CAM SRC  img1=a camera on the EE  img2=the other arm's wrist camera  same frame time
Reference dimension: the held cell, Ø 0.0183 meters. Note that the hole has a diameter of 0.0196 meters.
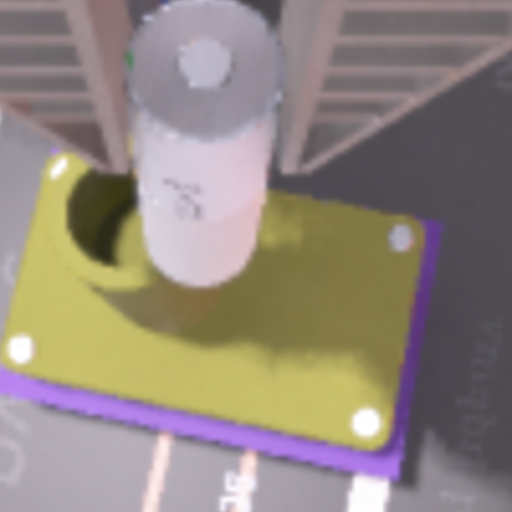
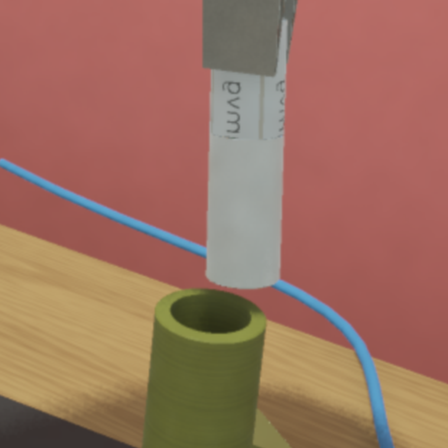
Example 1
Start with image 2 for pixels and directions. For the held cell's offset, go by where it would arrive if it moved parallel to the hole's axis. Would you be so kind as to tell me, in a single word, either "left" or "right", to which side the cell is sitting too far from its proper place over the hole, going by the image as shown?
right

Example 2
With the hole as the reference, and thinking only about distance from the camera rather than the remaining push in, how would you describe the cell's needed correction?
Closer to the camera

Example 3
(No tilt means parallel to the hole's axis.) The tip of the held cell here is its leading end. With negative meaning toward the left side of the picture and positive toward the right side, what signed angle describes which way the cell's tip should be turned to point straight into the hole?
-5°

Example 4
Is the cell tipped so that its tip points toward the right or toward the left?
Its tip points toward the right.

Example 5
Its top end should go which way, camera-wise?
Toward the camera.

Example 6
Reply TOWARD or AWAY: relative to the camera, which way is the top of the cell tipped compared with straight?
AWAY

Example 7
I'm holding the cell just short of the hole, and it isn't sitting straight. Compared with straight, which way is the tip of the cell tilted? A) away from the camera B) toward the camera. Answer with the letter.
B
